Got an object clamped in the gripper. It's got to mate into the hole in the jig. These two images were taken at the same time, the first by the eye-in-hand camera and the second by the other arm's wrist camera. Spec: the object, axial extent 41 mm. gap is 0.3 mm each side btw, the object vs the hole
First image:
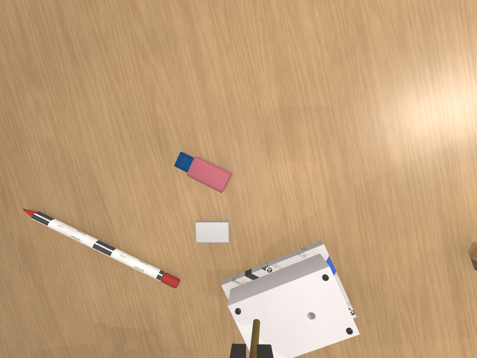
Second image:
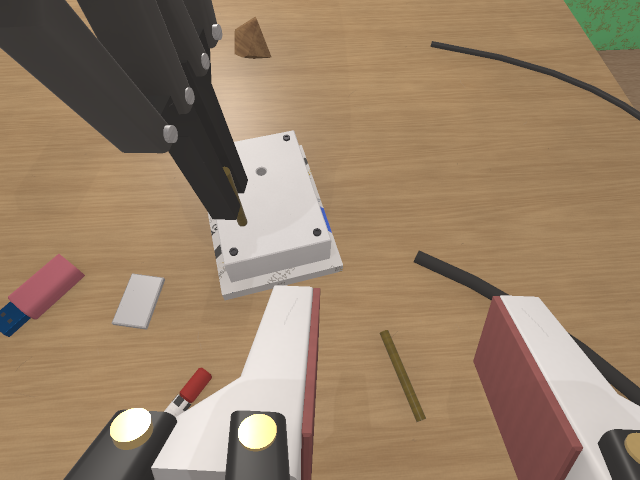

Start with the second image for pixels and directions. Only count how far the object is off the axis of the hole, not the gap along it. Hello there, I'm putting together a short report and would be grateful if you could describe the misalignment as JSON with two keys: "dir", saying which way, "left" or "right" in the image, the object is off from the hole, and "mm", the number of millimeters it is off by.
{"dir": "left", "mm": 14}
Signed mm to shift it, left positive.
-14 mm
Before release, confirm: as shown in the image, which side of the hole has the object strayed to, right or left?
Left
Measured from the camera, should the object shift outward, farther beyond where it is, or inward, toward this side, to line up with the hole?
Outward
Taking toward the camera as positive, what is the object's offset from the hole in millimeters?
34 mm
